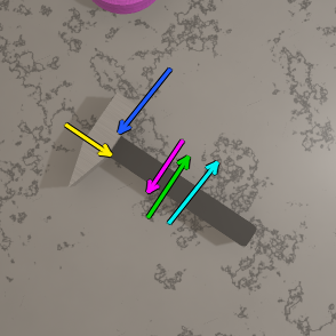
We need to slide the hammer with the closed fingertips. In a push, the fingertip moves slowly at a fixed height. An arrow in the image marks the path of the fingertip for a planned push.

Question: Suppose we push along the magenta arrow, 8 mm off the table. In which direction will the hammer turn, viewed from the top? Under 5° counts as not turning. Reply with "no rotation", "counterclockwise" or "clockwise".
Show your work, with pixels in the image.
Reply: The push goes from (182, 141) to (148, 191).
In the image, it goes mostly down.
The center of mass is at (113, 141).
The push's line passes right of the center of mass.
Pushing down, right of the center of mass, turns it clockwise.
Answer: clockwise
